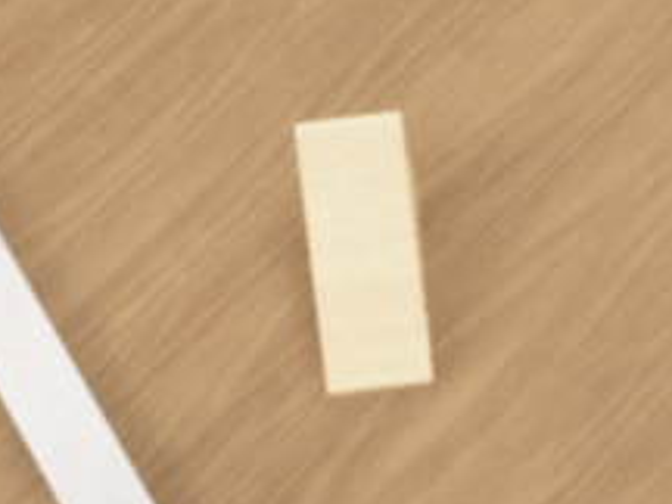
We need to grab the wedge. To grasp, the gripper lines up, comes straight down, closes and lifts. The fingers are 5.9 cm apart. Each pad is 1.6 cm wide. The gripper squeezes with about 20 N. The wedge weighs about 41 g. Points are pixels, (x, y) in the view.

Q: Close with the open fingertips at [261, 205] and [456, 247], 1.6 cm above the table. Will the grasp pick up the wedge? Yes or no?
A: Yes
